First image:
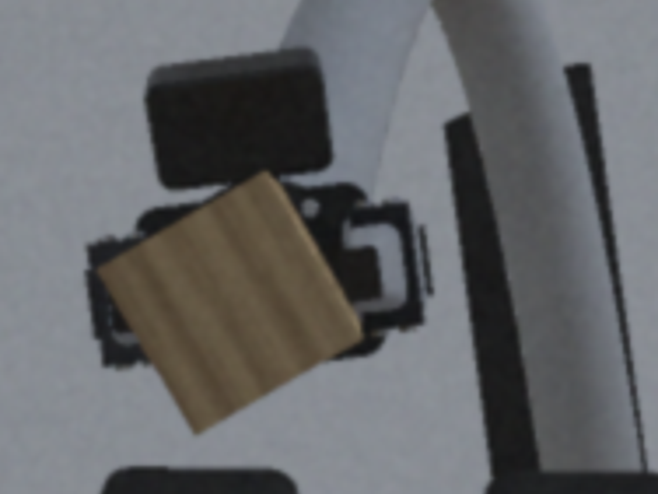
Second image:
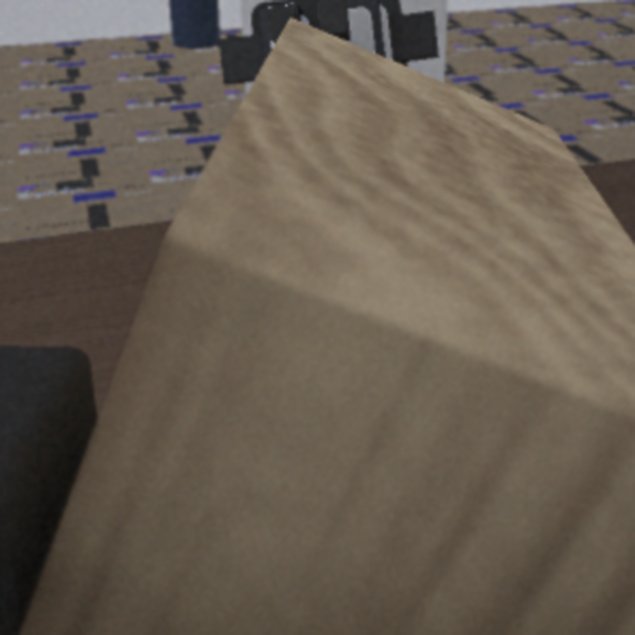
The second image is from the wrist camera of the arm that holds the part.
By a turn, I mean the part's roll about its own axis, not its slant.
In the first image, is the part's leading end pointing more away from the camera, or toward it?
Toward
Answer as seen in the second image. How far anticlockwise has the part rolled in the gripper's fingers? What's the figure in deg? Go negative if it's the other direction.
-23
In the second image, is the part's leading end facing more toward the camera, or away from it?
Away
